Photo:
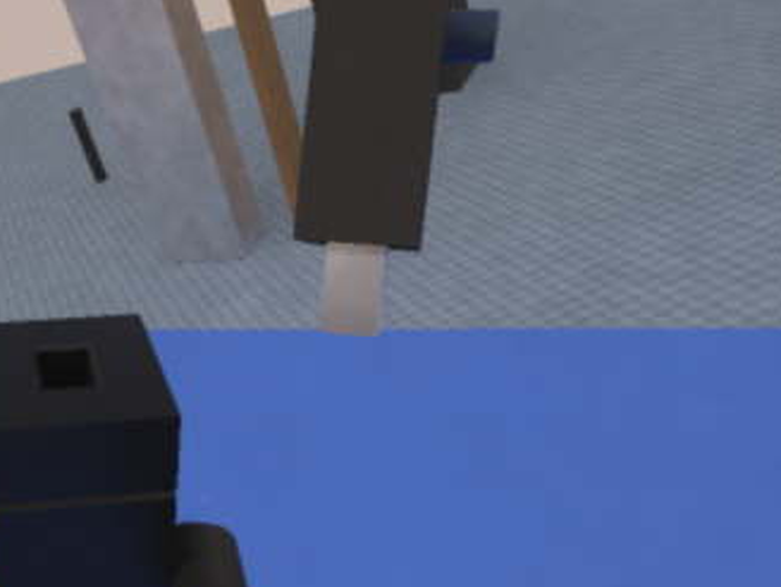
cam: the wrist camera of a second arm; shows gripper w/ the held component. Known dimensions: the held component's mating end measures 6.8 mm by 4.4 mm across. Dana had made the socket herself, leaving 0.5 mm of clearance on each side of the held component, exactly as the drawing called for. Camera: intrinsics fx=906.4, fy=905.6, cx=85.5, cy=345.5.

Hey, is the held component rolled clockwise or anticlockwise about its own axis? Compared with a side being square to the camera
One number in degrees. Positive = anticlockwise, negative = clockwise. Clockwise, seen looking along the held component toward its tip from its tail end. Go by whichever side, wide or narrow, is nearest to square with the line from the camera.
-4

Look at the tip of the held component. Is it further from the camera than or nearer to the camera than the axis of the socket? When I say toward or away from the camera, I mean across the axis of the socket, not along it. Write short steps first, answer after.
Tip at (350, 332), socket at (66, 365)
Gap along the axis ≈ 8.6 mm
Pushed straight in, it lands at (337, 420)
Its miss has a component of 36.8 px nearer to the camera
Scale that way ≈ 5.64 px/mm
Offset = 36.8 / 5.64 = 6.5 mm
Answer: nearer

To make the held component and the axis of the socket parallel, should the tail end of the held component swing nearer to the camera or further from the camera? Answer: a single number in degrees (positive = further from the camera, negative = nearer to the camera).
-23

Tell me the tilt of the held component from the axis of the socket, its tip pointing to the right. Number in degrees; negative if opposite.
-2

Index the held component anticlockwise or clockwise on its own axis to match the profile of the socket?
anticlockwise

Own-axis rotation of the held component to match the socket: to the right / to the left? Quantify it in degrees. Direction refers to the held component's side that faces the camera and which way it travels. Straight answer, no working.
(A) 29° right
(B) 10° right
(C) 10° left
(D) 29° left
A
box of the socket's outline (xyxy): [35, 345, 98, 388]
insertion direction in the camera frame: [0.01, 0.88, 0.48]
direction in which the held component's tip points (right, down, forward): [-0.08, 0.99, 0.10]
